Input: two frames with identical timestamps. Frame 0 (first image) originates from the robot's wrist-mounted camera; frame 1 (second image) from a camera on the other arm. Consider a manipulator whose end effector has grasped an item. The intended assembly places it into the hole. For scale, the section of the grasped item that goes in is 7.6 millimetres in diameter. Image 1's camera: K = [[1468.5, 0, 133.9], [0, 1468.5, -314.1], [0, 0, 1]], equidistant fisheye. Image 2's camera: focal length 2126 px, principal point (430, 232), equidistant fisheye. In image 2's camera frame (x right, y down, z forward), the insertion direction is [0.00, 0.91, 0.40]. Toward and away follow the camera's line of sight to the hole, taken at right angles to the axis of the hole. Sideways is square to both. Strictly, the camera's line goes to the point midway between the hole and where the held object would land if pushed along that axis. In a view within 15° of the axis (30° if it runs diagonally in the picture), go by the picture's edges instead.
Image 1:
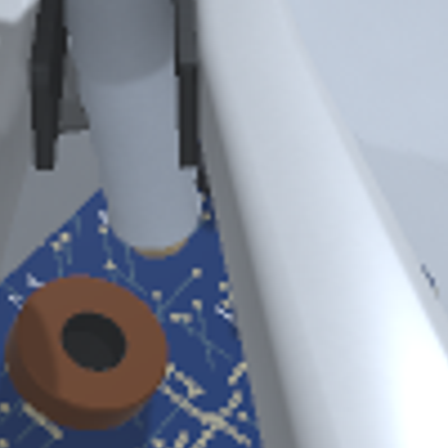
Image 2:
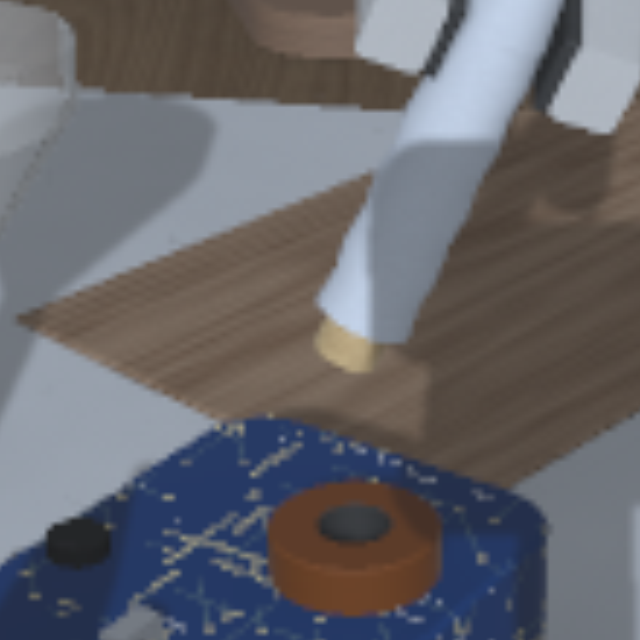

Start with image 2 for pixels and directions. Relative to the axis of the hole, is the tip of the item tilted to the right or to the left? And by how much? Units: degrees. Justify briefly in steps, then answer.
Tip at (345, 355)
30 mm back along its center line: (457, 119)
If it were straight, that would be at (339, 100)
The difference has a component of 117.6 px to the right
At about 9.49 px/mm, that's 117.6 / 9.49 = 12.4 mm
Its top leans asin(12.4 / 30) = 24° that way, so its tip points to the left
Answer: 24° left

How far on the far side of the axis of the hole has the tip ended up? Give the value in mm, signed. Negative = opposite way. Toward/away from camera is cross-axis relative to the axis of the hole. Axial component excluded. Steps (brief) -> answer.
Image 2: tip at (345, 355), hole at (354, 523)
Image 1: tip at (158, 232), hole at (94, 341)
Let g be the gap along the axis, d the offset away from image 2's camera, and s the offset to the right in image 2
s ≈ -0.6 mm
In image 2 it looks 18.7 mm out along the axis: 0.85 g + 0.52 d = 18.7
In image 1 it looks 15.1 mm out along the axis: 0.55 g - 0.74 d - 0.38 s = 15.1
Solving: g = 23.6 mm, d = -2.6 mm
Answer: -2.6
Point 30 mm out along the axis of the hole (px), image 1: (172, 219)
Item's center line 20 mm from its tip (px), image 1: (140, 135)
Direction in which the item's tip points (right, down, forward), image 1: [0.11, 0.80, 0.59]
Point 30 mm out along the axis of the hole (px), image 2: (349, 291)
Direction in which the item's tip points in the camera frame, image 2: [-0.41, 0.85, 0.33]
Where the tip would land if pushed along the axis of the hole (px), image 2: (349, 535)
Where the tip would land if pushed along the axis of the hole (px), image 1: (98, 325)
